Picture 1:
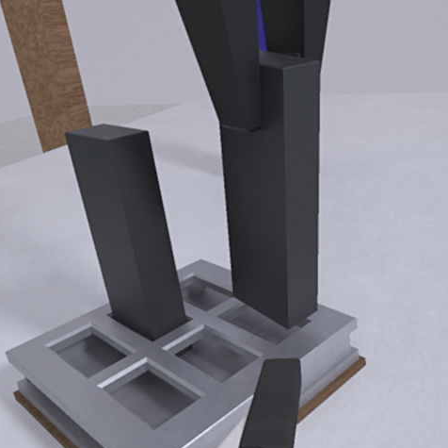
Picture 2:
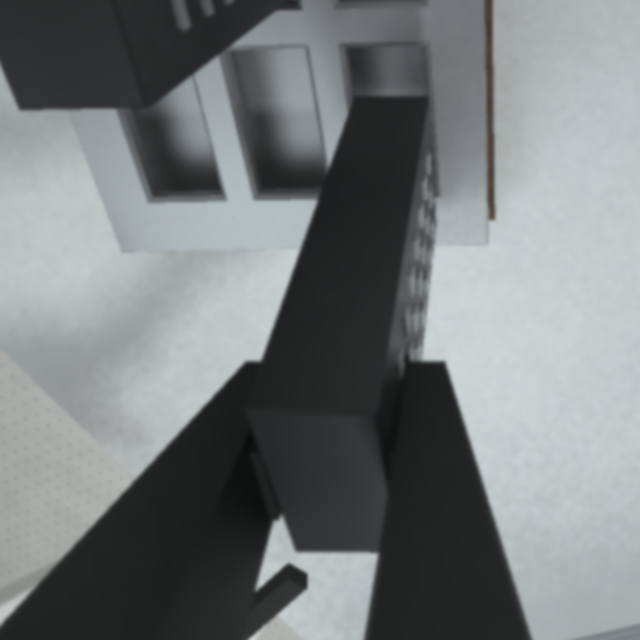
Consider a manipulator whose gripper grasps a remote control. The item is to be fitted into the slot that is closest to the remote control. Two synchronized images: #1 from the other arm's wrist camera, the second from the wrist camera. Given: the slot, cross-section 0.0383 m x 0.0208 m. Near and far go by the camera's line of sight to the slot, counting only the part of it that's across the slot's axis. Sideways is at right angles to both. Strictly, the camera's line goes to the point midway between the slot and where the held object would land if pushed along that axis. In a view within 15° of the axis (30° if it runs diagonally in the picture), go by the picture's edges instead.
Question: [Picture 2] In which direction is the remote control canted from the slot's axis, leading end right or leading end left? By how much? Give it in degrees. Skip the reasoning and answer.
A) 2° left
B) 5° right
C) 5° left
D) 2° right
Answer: A

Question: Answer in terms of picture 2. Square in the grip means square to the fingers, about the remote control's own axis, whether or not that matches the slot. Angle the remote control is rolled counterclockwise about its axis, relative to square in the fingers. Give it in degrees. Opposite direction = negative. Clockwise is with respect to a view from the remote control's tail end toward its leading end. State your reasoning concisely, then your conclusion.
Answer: Across its leading end, its midline runs from (365, 163) to (431, 164)
Square in the fingers, that would run from (365, 163) to (431, 164)
So it's rolled about 0°
So: 0

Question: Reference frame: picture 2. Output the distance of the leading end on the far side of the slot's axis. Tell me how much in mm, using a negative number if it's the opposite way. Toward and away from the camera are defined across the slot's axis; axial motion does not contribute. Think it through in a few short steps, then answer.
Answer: Picture 2: leading end at (398, 164), slot at (392, 125)
Picture 1: leading end at (274, 304), slot at (263, 318)
Let g be the gap along the axis, d the offset away from picture 2's camera, and s the offset to the right in picture 2
s ≈ 4.4 mm
In picture 2 it looks 8.5 mm out along the axis: 0.31 g + 0.95 d - 0.03 s = 8.5
In picture 1 it looks 5.5 mm out along the axis: 0.85 g - 0.5 d + 0.16 s = 5.5
Solving: g = 9.2 mm, d = 6.1 mm
So: 6.1

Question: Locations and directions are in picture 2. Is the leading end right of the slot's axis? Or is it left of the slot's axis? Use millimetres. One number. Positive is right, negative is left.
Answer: 4.4

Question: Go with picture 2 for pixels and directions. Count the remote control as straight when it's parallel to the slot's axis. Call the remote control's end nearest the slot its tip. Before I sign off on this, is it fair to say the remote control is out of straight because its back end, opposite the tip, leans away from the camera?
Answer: Yes
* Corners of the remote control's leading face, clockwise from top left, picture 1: (234, 297), (262, 282), (315, 311), (288, 329)
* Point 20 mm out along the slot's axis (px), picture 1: (258, 281)
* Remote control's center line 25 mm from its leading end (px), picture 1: (272, 257)
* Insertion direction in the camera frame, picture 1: [0.08, 0.91, 0.40]
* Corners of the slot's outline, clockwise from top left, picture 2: (343, 48), (425, 46), (435, 192), (363, 194)
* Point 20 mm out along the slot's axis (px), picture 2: (384, 150)
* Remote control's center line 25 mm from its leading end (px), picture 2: (388, 212)
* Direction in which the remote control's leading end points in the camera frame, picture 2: [0.01, -0.71, 0.70]
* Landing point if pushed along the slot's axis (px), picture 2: (401, 152)
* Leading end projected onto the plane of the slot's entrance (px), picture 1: (276, 321)
